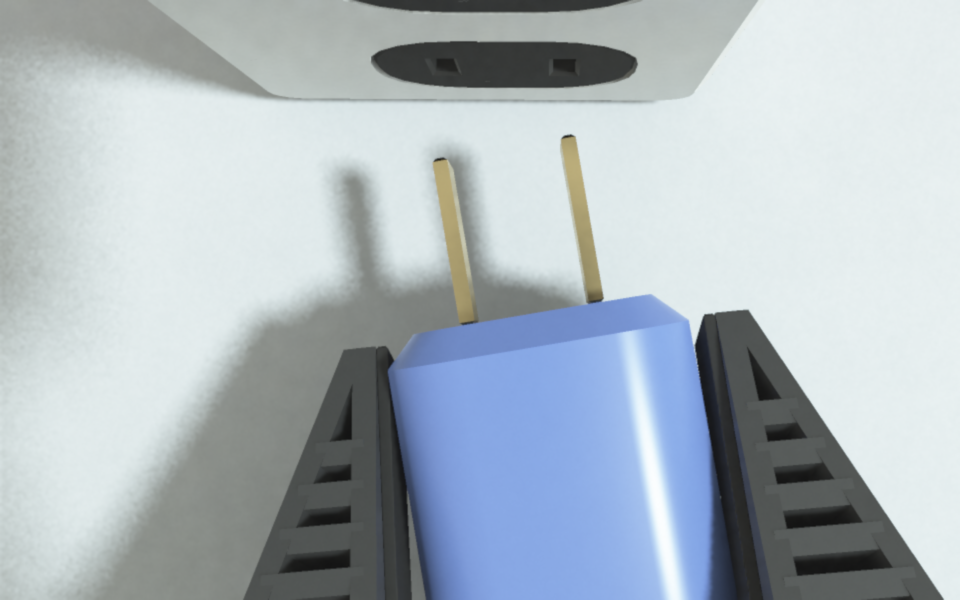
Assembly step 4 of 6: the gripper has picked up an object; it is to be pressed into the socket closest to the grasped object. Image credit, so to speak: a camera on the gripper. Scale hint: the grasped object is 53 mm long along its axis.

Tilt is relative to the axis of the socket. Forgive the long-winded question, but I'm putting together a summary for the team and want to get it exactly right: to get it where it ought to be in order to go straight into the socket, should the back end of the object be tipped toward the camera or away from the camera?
Away
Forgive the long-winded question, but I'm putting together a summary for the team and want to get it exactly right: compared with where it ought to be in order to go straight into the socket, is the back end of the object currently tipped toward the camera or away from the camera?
Toward
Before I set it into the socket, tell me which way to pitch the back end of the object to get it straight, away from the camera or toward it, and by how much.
Away from the camera by 2°
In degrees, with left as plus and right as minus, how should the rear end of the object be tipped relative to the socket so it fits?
+11°
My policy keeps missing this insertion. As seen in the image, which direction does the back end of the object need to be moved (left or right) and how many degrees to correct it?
Left, 11 degrees
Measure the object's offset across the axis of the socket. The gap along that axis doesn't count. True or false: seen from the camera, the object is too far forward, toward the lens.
True
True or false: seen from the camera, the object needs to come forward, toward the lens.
False
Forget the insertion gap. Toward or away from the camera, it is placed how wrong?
Too much toward the camera
